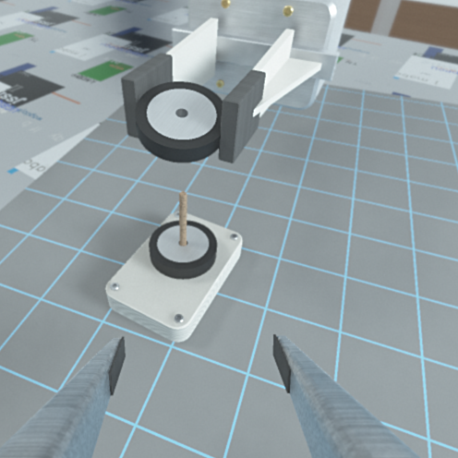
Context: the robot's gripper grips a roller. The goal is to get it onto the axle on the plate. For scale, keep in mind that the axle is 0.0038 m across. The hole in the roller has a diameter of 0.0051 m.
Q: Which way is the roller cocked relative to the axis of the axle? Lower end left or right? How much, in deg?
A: 2° left

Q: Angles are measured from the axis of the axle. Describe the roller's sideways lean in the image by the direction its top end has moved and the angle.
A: Right, 2°

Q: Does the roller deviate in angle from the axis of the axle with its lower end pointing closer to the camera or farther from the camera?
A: farther

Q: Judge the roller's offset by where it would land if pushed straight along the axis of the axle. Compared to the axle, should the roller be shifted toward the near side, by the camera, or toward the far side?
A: Toward the near side, 2.3 mm.

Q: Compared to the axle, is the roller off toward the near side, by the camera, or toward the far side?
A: Toward the far side, 2.3 mm.
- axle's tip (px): (182, 193)
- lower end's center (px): (181, 129)
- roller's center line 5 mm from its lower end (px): (181, 120)
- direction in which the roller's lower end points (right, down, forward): [-0.06, 0.48, 0.88]

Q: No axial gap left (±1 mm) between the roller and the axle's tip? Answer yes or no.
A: no
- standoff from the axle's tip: 32.2 mm
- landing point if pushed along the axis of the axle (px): (181, 190)
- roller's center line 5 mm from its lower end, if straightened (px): (181, 118)
